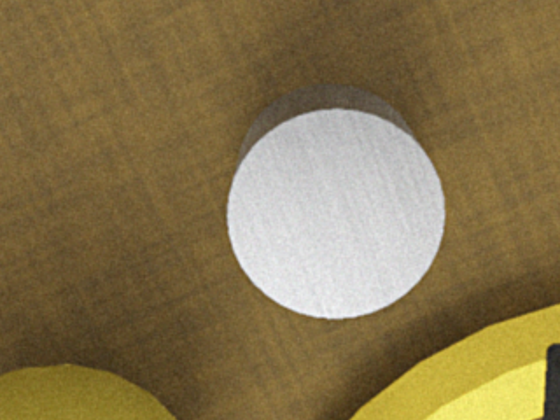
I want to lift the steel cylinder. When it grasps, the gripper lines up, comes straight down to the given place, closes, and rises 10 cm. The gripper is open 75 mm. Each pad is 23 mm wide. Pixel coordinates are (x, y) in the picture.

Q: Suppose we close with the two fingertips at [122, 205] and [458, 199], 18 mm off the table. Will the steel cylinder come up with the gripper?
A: Yes
